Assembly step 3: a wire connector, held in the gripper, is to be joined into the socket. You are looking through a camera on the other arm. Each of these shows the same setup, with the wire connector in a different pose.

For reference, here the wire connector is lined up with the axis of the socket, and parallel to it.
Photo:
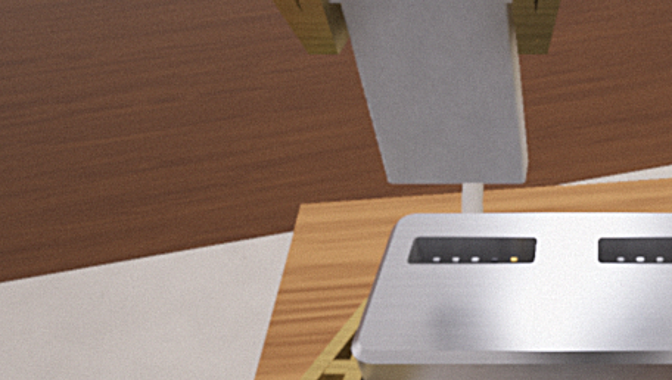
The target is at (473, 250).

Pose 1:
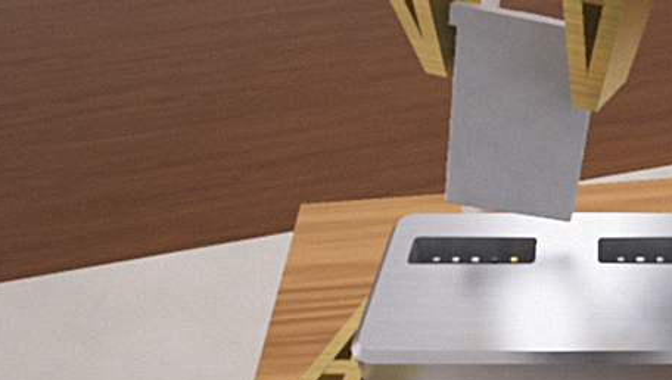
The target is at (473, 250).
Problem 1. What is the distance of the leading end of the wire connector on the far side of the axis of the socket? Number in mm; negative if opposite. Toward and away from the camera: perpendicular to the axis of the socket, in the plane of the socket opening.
1
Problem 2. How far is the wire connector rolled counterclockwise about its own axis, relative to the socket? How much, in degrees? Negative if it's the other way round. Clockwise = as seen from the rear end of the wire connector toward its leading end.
0
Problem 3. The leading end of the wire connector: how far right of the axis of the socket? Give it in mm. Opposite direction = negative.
5
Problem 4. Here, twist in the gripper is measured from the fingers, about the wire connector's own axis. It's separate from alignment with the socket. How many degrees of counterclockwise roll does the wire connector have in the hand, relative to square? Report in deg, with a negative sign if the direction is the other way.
25
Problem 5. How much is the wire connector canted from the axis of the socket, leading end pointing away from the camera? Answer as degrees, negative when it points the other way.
-14
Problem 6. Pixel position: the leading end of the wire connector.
(510, 207)

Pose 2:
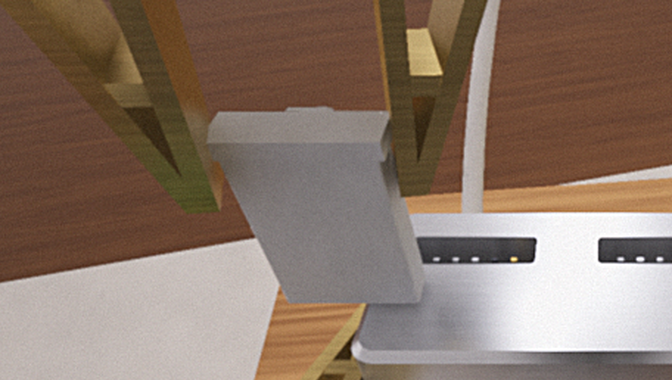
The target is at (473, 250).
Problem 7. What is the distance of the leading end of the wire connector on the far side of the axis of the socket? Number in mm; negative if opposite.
-3
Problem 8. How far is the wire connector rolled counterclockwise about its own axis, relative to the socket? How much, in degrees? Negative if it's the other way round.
0
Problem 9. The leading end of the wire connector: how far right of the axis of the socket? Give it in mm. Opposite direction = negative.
-15
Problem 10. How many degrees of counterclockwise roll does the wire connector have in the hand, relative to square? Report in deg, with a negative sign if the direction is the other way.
-17
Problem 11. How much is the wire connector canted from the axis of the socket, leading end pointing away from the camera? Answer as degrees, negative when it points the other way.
2
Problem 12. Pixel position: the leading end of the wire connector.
(358, 290)

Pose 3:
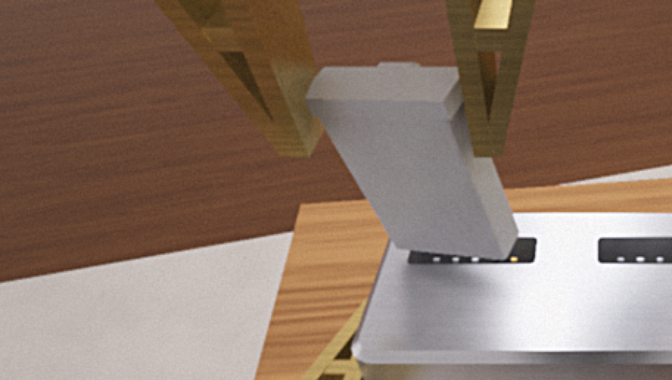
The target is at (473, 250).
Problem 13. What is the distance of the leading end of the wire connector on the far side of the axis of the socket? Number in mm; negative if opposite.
-1
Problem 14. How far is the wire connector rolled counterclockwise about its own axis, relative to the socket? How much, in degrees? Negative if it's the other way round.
-18
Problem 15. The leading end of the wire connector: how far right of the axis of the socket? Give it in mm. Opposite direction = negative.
-2
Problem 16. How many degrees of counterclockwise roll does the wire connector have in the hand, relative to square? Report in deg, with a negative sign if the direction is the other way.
-17
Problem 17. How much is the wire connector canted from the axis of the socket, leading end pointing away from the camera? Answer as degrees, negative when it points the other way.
3
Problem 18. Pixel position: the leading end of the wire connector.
(457, 241)

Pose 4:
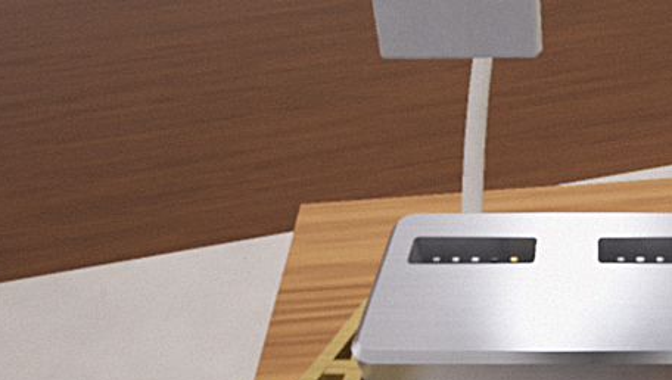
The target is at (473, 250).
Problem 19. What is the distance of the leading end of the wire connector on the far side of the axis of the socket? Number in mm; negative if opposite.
-1
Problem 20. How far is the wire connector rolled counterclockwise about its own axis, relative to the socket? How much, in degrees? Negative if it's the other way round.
0
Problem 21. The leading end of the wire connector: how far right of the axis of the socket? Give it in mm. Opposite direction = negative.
2
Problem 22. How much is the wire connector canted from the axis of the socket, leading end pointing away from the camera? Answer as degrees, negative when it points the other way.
-17
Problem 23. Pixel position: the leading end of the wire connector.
(464, 55)

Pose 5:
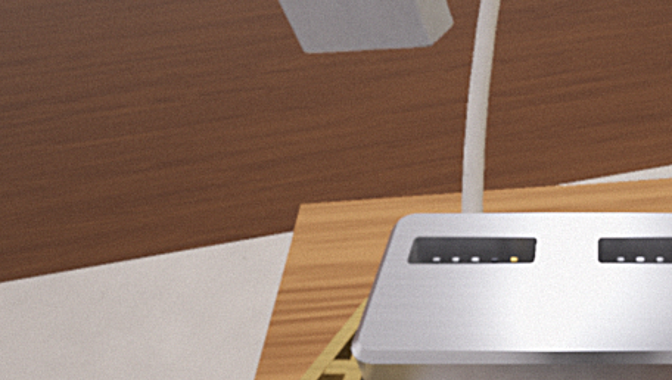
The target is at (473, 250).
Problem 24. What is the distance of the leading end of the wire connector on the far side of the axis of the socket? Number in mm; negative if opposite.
2
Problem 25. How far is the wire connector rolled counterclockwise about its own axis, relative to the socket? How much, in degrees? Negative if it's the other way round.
-19
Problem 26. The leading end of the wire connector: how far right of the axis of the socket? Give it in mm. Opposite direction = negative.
-6
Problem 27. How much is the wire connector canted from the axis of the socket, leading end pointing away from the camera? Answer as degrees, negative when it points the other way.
-4
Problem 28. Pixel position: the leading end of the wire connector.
(378, 40)

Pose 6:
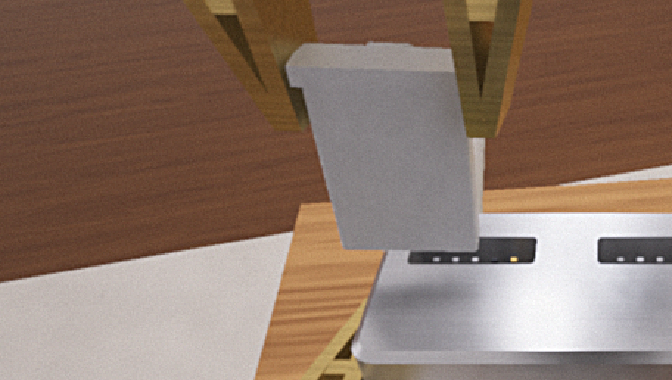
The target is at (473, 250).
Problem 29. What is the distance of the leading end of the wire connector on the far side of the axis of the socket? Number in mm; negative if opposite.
-2
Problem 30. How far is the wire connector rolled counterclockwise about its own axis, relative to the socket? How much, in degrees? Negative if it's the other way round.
4
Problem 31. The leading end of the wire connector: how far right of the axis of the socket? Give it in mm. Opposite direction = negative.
-7
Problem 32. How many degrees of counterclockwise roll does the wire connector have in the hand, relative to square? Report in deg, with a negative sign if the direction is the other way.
8
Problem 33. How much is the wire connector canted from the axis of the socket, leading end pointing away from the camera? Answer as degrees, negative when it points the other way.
-1
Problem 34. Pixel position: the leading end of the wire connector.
(413, 239)

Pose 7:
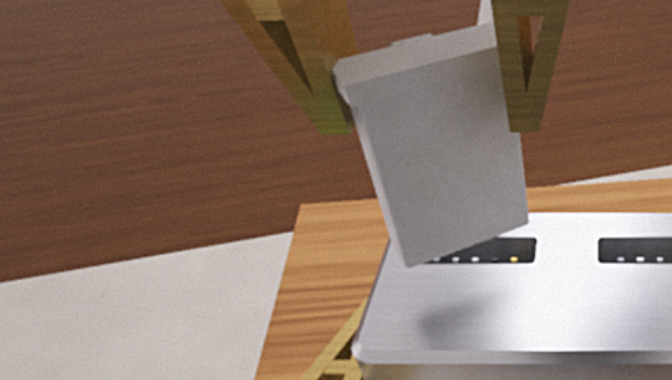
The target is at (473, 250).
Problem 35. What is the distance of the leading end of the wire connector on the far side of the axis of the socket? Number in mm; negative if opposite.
-4
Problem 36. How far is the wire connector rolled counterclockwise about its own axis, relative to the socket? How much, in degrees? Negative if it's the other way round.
31
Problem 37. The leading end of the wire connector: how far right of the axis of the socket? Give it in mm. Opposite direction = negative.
-1
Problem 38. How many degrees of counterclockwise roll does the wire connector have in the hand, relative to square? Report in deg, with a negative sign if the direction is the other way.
31
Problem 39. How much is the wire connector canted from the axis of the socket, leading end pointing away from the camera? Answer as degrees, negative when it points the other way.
0
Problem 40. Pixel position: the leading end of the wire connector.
(462, 236)
